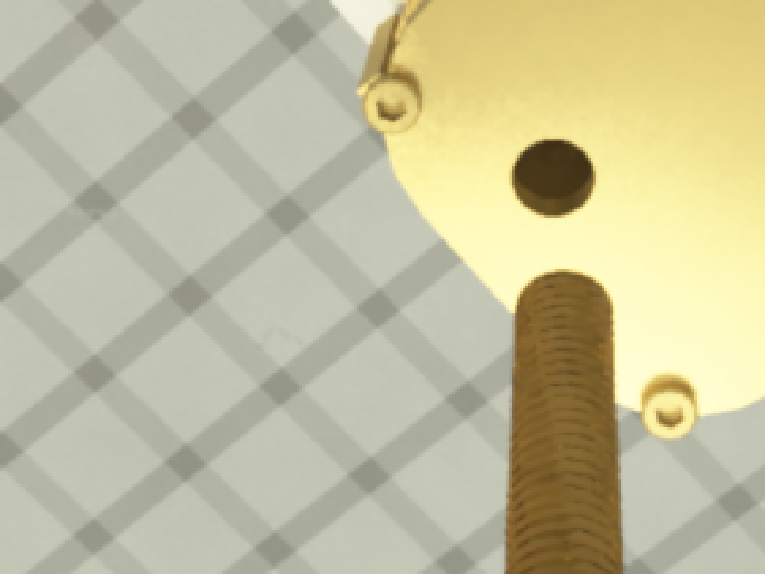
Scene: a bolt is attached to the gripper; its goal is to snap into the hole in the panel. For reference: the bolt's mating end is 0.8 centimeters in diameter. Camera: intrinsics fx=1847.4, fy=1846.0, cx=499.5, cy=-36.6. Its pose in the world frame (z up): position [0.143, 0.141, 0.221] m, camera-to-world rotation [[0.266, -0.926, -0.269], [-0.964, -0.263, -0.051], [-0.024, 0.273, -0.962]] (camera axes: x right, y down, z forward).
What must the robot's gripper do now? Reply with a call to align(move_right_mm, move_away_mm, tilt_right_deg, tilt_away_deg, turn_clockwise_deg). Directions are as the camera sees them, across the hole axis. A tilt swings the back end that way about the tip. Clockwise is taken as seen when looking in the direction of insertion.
align(-0.8, 3.9, 1, -12, 0)
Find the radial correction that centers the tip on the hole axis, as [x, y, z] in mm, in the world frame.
[-3.9, -0.4, 0.0]
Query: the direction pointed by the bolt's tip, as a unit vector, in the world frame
[0.20, 0.05, -0.98]
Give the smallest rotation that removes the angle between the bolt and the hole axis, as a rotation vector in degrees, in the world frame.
[-3, 12, 0]
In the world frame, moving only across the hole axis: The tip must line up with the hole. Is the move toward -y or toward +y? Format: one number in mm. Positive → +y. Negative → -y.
-0.4
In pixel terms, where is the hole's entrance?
[553, 178]
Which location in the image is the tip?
[564, 307]
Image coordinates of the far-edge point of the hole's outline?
[553, 217]
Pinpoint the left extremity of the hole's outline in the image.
[510, 178]
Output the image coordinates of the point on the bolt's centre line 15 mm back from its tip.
[564, 439]
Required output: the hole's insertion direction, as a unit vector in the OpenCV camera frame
[0.02, -0.27, 0.96]
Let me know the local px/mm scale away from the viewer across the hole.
9.5
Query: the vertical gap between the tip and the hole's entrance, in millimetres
35.8
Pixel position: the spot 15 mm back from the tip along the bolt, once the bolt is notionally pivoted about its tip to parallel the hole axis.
[566, 402]
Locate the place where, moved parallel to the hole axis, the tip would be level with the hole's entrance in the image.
[560, 141]
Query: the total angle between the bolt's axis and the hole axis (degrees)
12
